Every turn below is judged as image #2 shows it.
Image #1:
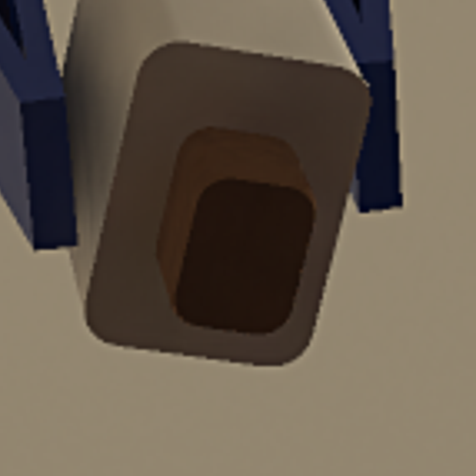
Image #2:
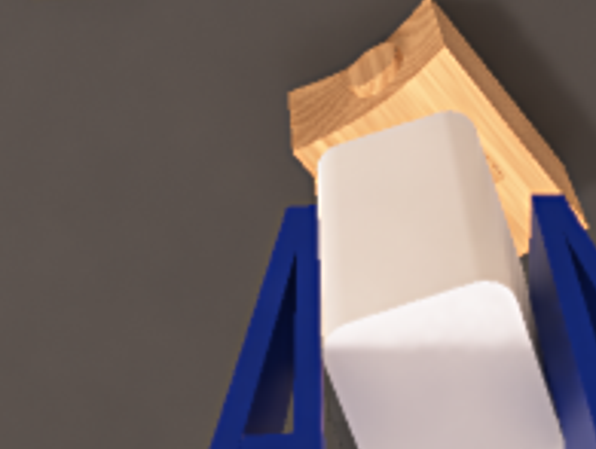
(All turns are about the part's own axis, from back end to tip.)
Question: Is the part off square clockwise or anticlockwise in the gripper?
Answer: anticlockwise
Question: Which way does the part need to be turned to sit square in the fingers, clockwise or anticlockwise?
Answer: clockwise
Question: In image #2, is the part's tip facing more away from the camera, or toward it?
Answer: away
